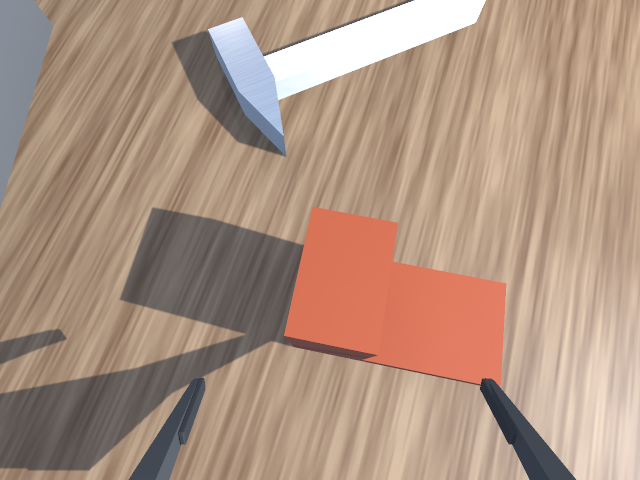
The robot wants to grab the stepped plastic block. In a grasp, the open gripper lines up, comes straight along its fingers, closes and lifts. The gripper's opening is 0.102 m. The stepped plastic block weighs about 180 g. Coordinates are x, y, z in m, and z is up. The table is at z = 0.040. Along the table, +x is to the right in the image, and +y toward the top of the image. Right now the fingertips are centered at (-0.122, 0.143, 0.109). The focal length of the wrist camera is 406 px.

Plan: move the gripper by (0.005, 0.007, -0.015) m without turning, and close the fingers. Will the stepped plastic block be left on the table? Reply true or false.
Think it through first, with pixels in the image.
Open fingertips: (228, 365) and (475, 365)
Their height above the table: 0.053 m
Way in: clear.
Between the pads: nothing. They close 0.002 m to the side of it.
Answer: true

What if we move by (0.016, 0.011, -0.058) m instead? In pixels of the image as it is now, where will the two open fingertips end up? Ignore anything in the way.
(268, 357) and (466, 357)

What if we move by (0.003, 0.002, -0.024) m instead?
(228, 376) and (466, 376)
